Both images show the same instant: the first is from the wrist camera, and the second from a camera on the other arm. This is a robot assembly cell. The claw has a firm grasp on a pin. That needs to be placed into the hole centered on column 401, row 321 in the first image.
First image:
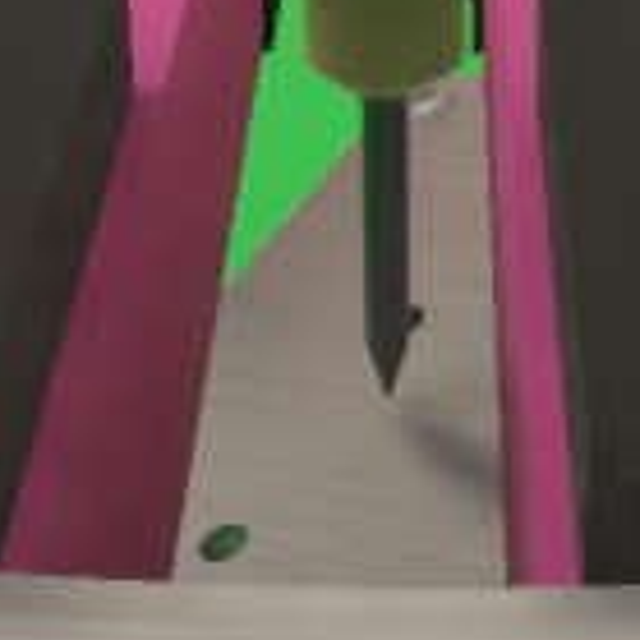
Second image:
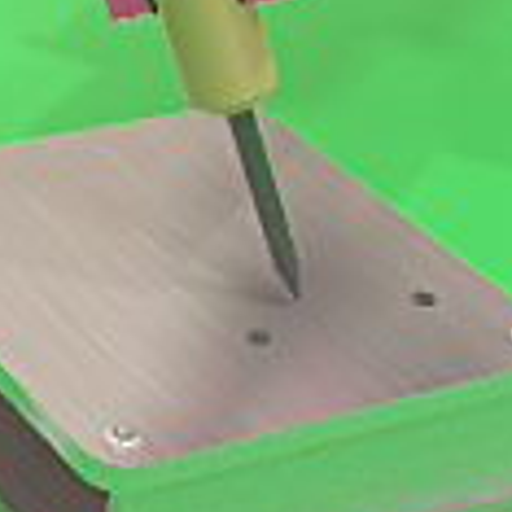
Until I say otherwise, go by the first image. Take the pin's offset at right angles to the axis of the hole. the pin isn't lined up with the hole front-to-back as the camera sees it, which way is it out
forward, toward the camera
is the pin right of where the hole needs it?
no
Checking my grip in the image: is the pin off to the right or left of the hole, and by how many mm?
Left, 3.8 mm
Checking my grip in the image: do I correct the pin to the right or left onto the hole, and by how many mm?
Right, 3.8 mm
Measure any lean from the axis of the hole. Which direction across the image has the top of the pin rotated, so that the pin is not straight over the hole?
Right
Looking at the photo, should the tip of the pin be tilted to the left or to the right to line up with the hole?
To the right.
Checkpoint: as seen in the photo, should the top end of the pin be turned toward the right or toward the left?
left
